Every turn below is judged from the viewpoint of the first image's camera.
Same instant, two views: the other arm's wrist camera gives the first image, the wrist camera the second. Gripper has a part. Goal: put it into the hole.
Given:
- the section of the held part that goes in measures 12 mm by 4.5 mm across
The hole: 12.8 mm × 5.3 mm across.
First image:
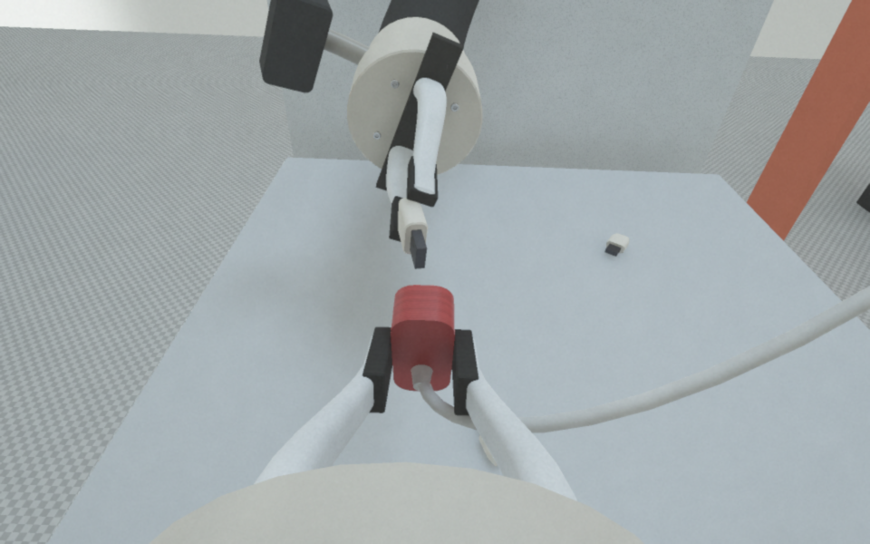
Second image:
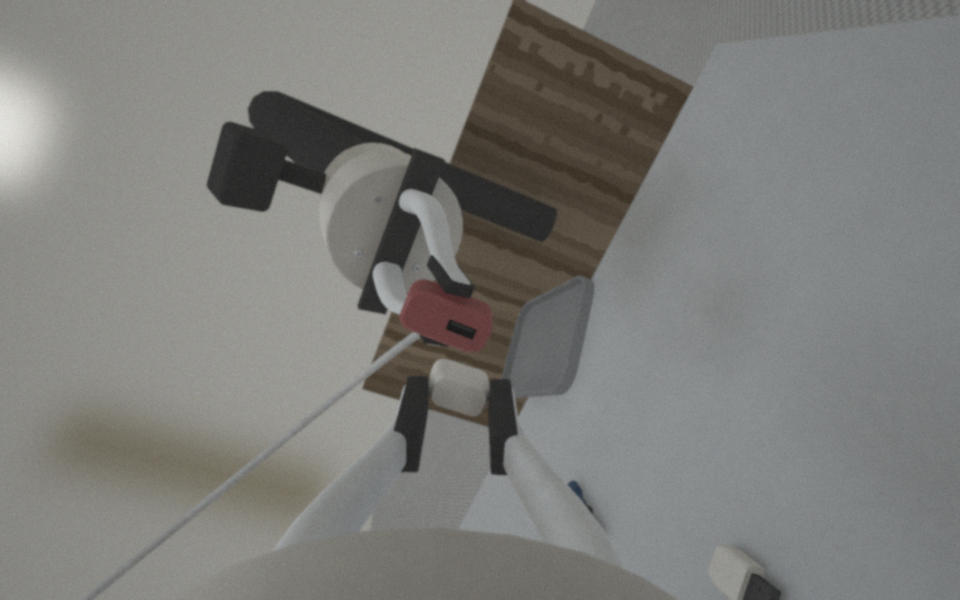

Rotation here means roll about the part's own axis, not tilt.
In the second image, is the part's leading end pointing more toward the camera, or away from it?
away
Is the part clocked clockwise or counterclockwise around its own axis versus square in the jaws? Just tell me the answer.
counterclockwise
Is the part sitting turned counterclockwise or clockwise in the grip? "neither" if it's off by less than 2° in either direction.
counterclockwise
